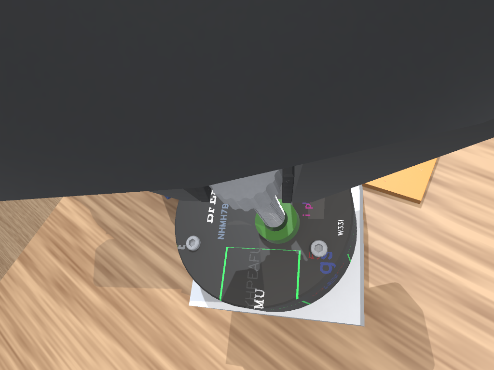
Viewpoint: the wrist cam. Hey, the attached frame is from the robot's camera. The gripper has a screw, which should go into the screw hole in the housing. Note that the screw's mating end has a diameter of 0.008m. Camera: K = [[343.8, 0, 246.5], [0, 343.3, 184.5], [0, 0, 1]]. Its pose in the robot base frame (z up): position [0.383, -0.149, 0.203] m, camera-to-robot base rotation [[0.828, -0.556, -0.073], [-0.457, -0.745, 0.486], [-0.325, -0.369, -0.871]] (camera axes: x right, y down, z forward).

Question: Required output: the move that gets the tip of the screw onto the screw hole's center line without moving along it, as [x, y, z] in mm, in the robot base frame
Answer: [-0.1, -0.2, 0.0]

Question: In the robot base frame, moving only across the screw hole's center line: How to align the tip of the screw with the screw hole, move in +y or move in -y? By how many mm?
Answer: 0 mm

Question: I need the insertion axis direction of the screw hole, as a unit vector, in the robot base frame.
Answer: [0.00, 0.00, -1.00]

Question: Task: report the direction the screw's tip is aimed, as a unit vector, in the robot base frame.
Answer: [-0.07, 0.02, -1.00]

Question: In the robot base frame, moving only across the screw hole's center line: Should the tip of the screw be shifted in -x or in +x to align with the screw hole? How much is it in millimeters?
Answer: 0 mm

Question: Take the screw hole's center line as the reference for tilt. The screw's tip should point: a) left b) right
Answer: b

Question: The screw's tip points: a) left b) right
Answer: a

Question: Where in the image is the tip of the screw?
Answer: (274, 217)

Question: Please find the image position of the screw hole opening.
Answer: (275, 219)

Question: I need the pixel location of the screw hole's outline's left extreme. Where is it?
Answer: (263, 220)

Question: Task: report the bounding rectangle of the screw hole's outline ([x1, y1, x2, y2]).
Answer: [263, 207, 287, 231]

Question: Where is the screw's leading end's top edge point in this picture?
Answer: (273, 206)

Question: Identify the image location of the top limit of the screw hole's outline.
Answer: (275, 207)

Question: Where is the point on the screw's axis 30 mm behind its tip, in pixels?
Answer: (253, 183)

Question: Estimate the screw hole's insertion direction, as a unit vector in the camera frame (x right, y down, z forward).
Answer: [0.32, 0.37, 0.87]

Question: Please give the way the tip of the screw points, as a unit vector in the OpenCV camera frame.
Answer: [0.26, 0.39, 0.88]

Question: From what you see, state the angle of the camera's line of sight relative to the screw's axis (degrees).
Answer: 21°

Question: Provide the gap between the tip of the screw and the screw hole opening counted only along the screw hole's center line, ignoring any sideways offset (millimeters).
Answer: 2 mm

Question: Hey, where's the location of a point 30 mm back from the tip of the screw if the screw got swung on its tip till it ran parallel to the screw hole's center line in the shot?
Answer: (246, 185)

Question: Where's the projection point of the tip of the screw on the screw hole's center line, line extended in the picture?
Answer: (274, 217)

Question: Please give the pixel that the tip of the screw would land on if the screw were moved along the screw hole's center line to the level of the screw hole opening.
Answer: (275, 218)
